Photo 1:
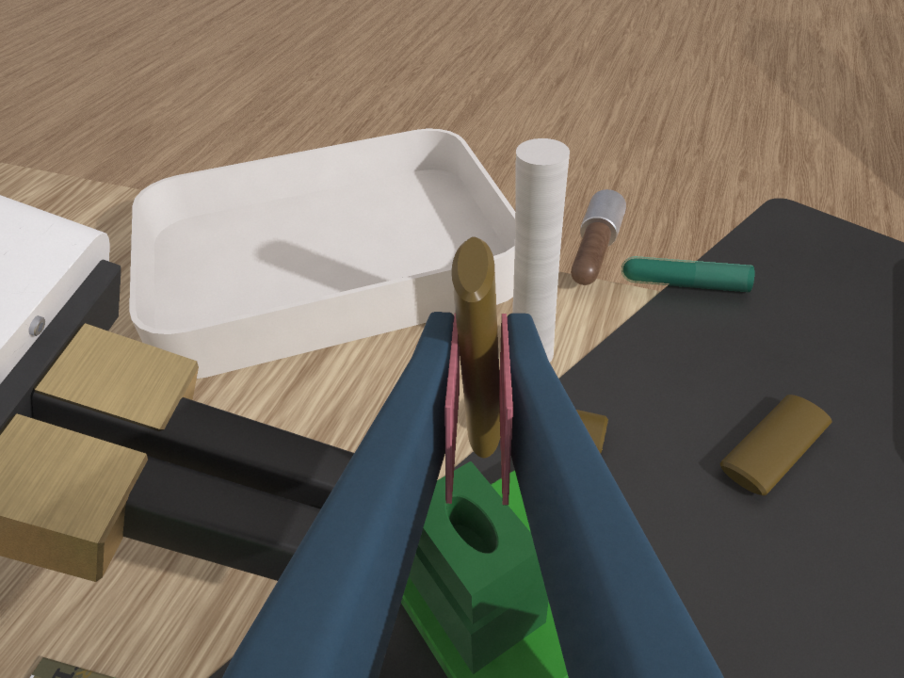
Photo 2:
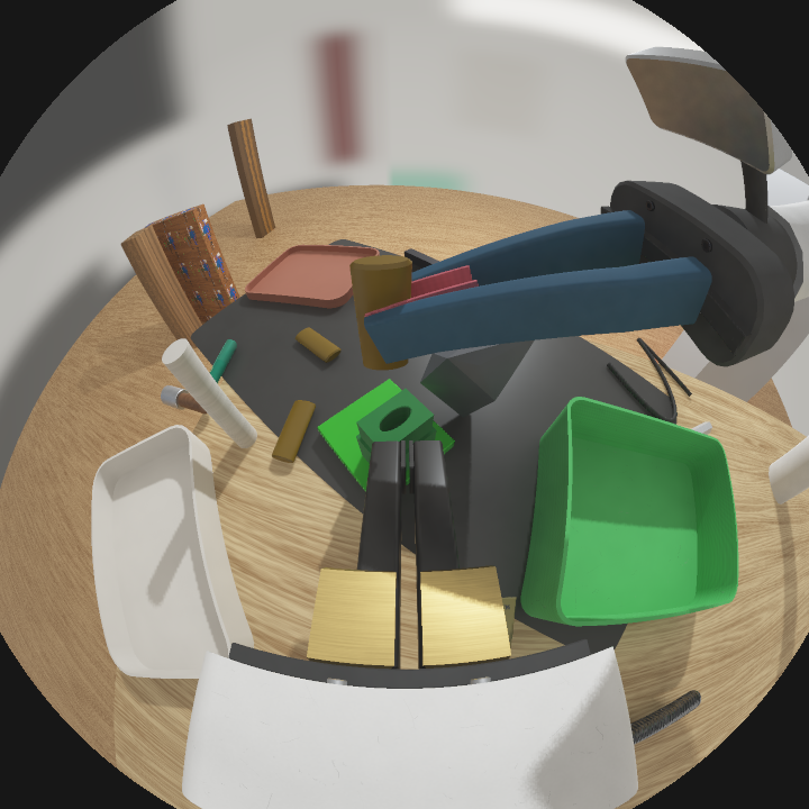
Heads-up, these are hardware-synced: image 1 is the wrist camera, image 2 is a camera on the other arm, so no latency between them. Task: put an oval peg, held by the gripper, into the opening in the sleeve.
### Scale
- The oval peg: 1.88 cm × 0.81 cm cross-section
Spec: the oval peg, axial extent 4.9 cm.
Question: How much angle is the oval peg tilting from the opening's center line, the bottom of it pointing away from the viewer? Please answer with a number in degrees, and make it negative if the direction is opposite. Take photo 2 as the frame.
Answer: 2.0

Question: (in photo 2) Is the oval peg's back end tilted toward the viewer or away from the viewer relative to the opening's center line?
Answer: toward

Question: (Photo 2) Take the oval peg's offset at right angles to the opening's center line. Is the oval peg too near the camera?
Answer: No

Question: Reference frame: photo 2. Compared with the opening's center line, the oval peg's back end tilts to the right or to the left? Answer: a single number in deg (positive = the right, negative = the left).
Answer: 1.1

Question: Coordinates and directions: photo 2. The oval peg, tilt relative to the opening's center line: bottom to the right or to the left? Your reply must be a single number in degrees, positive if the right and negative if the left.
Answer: -1.1

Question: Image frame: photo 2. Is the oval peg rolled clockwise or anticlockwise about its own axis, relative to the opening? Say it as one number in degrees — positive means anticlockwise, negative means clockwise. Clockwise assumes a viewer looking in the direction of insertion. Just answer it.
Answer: -35.7

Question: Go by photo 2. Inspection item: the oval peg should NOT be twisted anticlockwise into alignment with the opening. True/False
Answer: False
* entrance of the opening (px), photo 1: [471, 523]
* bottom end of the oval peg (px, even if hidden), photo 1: [484, 427]
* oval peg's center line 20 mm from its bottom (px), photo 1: [480, 370]
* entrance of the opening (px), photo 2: [395, 418]
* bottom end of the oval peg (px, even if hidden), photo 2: [385, 364]
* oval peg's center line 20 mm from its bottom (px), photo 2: [384, 329]
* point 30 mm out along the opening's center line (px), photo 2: [392, 382]
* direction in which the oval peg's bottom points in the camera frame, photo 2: [-0.02, 0.53, 0.85]
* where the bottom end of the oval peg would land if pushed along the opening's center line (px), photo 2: [390, 412]
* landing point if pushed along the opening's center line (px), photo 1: [485, 515]
